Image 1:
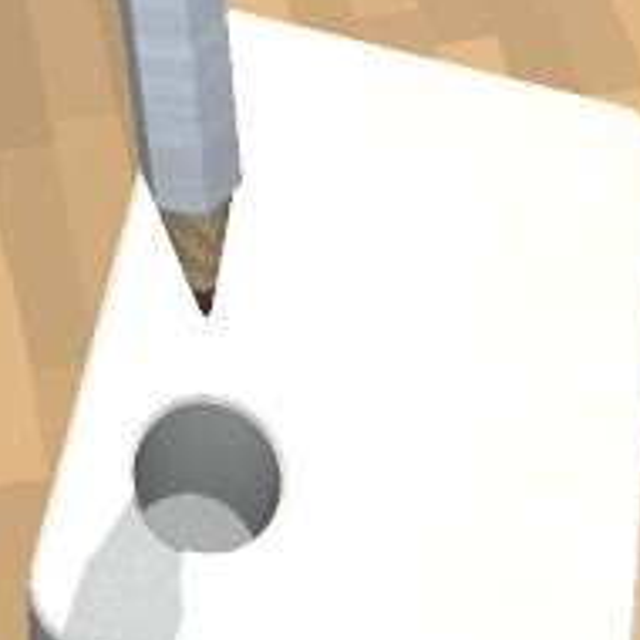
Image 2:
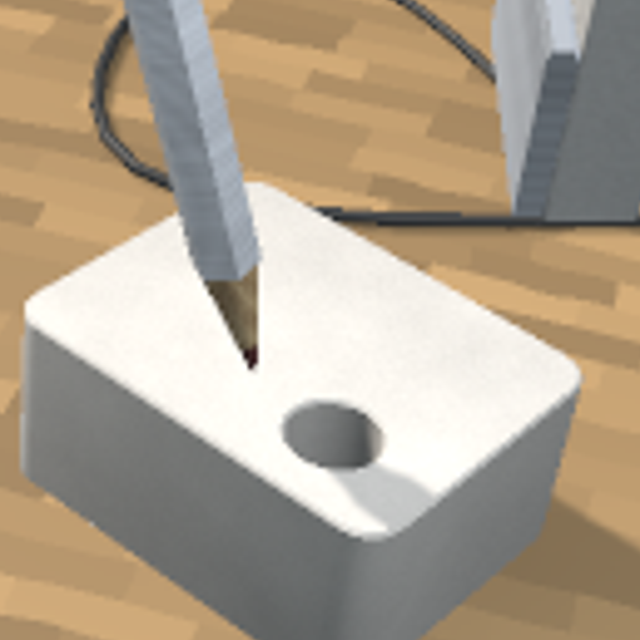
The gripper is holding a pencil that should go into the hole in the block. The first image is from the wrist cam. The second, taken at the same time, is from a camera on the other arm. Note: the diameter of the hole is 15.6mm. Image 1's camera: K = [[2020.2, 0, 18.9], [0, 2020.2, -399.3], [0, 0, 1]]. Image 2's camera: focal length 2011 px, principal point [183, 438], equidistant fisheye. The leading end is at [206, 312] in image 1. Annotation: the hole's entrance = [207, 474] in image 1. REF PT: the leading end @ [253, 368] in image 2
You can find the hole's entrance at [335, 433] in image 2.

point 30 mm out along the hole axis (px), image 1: [229, 355]
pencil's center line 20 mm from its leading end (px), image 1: [191, 184]
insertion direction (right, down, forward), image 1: [0.00, 0.69, 0.73]
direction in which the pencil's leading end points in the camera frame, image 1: [0.12, 0.84, 0.52]
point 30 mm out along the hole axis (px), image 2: [361, 279]
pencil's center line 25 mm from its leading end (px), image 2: [221, 240]
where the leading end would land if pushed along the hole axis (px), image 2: [249, 399]
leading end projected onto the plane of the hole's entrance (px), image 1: [202, 337]
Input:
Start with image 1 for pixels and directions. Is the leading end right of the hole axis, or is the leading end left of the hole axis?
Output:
left
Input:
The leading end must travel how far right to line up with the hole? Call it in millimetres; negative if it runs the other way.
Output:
+3.0
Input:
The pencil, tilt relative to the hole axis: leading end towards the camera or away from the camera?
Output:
towards
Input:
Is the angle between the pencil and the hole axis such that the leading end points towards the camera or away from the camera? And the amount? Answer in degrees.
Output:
towards, 13°
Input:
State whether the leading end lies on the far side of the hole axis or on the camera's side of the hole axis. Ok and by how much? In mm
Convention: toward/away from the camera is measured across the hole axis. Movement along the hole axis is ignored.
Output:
far side, 14.5 mm
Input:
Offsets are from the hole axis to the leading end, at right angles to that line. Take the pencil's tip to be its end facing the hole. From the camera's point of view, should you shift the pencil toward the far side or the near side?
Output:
The near side
